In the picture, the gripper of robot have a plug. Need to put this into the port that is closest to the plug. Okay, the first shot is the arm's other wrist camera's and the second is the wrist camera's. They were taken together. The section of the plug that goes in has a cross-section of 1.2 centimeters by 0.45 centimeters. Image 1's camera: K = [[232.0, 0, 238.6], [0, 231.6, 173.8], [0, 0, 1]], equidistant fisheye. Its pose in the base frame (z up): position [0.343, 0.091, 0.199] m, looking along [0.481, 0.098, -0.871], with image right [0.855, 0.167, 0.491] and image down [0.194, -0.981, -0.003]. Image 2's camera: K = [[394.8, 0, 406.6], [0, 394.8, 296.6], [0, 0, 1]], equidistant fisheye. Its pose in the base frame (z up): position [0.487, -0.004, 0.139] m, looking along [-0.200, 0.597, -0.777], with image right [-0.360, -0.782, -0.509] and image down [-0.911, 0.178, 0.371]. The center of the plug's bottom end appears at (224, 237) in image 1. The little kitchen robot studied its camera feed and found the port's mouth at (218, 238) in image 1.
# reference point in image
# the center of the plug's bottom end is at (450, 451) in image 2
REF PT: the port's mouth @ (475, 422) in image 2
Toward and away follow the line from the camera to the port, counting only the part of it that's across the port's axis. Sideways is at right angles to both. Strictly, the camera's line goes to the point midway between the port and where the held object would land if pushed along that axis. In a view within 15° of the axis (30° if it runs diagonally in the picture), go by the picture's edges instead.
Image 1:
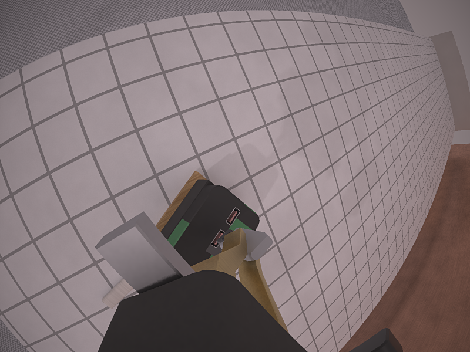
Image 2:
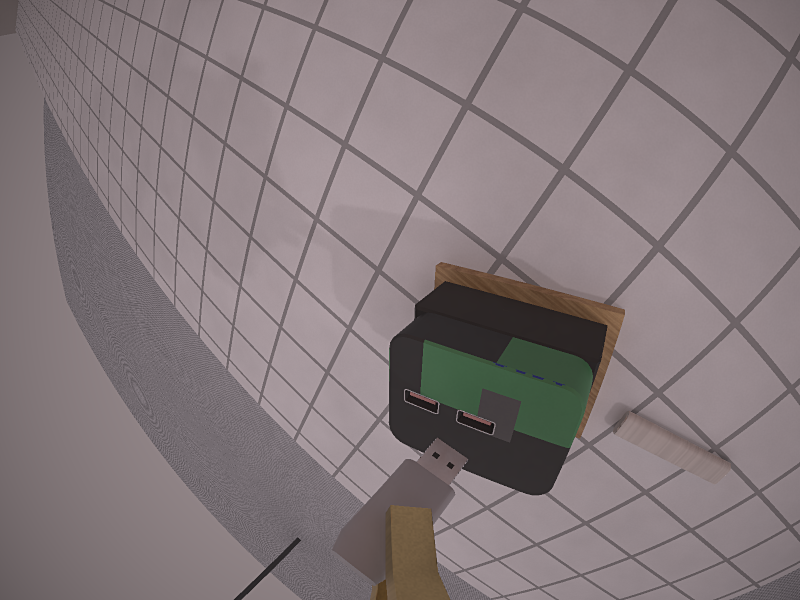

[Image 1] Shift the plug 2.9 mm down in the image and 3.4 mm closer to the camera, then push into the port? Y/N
No. That move goes the wrong way. Swing the plug's tail end 5° down in the image and 5° farther from the camera, pivoting on its tip. Roll it 16° counterclockwise, as seen from its tail end. Move the plug 2.9 mm down in the image and 3.4 mm farther from the camera. Then slide it straight in.
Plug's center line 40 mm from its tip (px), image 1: (254, 246)
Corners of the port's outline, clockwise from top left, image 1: (220, 229), (225, 233), (216, 247), (211, 244)
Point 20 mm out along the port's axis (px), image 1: (231, 246)
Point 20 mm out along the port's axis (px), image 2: (448, 463)
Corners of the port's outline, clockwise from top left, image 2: (458, 410), (494, 423), (492, 434), (456, 421)
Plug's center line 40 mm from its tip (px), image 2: (369, 549)
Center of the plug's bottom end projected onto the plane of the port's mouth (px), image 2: (466, 427)
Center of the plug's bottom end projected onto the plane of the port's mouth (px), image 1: (216, 233)
